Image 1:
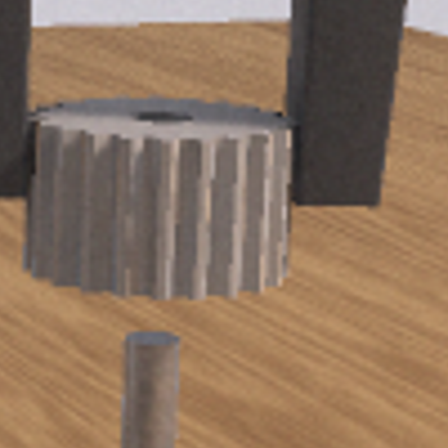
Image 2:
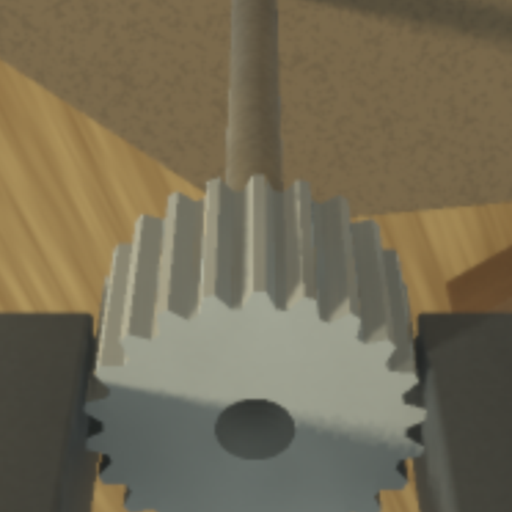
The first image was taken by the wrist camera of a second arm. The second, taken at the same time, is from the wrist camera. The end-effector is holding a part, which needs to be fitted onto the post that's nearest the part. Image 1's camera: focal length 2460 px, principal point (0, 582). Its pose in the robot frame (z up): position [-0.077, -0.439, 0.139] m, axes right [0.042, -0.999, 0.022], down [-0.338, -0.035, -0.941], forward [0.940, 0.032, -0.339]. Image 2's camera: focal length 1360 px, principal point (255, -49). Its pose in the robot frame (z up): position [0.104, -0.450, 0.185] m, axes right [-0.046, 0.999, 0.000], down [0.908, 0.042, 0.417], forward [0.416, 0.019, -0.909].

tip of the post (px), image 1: (152, 337)
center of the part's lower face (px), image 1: (154, 269)
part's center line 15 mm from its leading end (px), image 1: (160, 132)
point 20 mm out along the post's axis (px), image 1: (160, 157)
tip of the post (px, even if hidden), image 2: (254, 252)
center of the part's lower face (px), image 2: (255, 302)
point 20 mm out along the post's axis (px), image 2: (254, 394)
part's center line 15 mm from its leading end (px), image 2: (255, 416)
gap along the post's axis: 7.7 mm
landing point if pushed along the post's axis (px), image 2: (255, 252)
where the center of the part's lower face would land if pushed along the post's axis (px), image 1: (151, 337)
